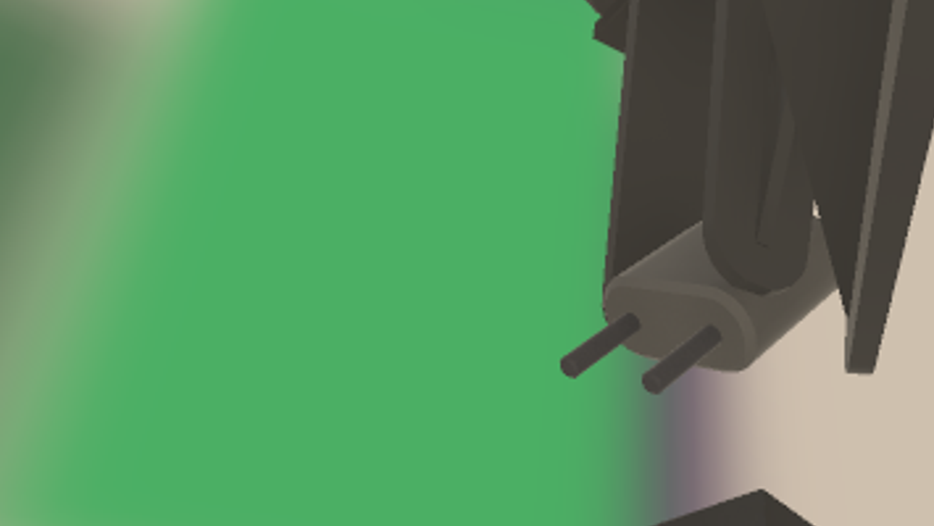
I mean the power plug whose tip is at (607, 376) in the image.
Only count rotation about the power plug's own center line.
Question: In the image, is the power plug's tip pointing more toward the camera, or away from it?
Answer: toward
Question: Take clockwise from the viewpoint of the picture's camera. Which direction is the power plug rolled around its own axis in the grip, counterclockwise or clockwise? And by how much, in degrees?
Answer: clockwise, 31°
